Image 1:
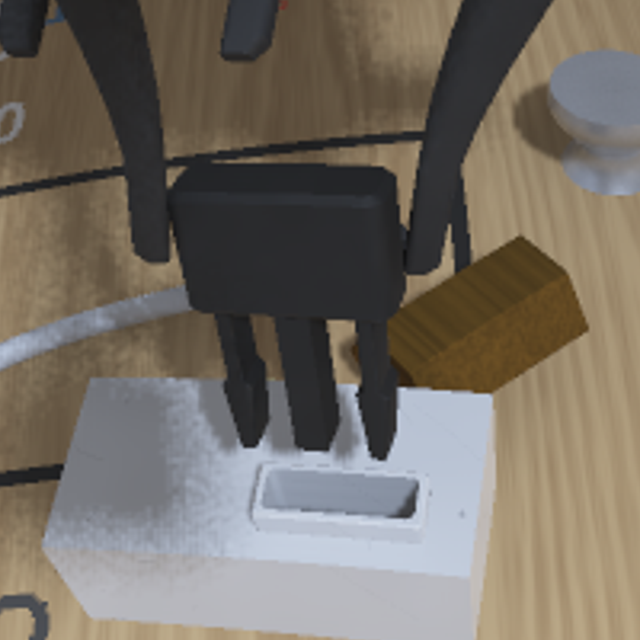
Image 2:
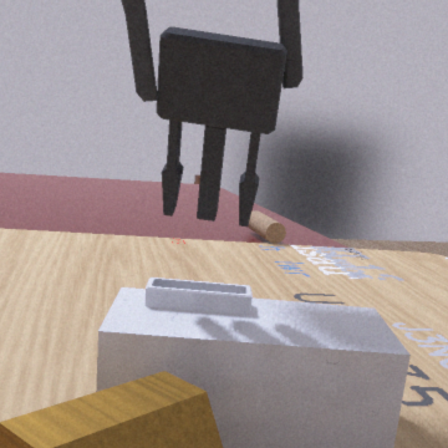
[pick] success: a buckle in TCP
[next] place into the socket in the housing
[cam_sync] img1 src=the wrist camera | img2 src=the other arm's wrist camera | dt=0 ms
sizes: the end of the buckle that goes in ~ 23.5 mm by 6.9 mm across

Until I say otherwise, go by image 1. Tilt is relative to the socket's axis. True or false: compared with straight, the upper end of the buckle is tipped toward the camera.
False

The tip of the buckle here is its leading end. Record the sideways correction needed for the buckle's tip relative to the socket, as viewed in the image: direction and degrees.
Right, 4°

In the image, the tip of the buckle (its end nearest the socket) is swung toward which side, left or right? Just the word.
left

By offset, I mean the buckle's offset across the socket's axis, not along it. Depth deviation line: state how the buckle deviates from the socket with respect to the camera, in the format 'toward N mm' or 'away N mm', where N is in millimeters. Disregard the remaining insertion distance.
toward 2 mm

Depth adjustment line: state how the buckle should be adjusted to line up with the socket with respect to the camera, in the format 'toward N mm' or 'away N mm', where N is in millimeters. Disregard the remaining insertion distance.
away 2 mm

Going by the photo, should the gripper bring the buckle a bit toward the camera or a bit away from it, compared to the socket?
A bit away from the camera, 2 mm.

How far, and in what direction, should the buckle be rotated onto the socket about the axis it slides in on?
4 degrees counterclockwise

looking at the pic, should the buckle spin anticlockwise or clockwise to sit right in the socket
anticlockwise

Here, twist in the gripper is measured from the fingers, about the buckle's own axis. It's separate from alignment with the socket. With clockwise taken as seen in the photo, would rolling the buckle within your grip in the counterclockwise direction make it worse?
No

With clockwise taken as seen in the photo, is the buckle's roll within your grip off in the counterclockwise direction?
No

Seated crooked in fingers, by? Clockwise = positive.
+15°

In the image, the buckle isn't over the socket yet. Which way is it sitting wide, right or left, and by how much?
Left, 1 mm
